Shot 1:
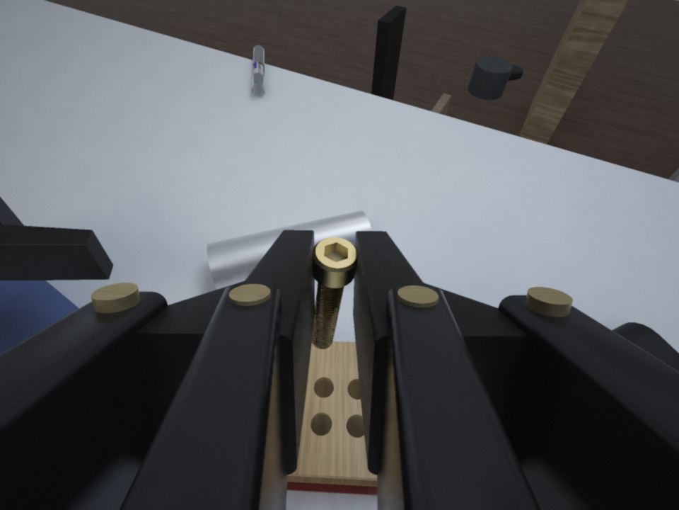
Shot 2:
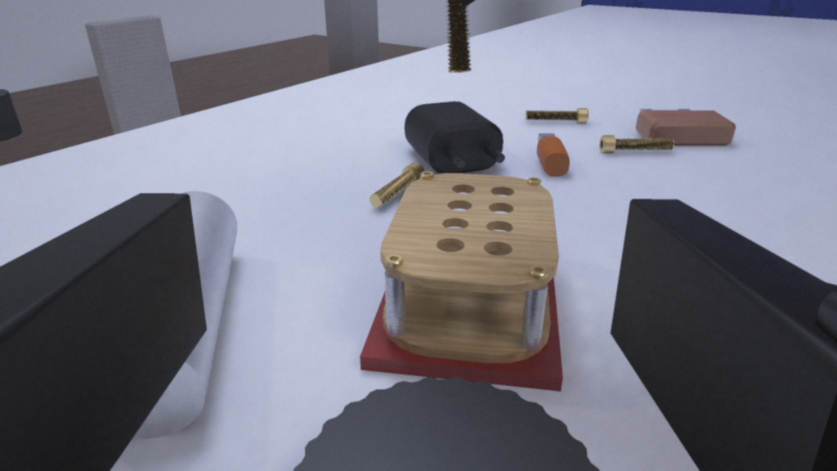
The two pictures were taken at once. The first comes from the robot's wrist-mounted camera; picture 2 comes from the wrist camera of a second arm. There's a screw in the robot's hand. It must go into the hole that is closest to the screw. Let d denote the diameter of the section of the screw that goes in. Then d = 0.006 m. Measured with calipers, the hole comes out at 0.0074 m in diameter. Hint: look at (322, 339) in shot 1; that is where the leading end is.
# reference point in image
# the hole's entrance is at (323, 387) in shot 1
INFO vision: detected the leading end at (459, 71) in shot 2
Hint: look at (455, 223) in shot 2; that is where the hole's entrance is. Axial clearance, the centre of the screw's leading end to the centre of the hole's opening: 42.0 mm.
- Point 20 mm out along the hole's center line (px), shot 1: (322, 368)
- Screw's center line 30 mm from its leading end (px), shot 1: (333, 270)
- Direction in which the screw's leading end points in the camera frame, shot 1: [-0.11, 0.66, 0.74]
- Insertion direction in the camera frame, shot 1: [-0.02, 0.61, 0.80]
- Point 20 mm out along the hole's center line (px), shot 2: (457, 156)
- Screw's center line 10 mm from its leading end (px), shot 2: (458, 28)
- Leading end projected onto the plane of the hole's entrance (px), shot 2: (455, 223)
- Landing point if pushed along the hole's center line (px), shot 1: (324, 387)
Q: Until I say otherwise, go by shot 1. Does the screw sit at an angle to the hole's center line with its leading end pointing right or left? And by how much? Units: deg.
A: Left, 5.8 deg
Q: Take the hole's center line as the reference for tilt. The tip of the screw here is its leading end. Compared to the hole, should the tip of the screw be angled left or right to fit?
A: Right.
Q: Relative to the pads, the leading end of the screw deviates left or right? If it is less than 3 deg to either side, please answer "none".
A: Left
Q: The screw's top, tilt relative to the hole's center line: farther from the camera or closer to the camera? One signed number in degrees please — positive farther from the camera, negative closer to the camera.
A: 3.9
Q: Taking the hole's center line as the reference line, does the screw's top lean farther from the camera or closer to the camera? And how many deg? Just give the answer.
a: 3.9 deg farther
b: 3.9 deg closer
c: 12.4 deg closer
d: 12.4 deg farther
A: a
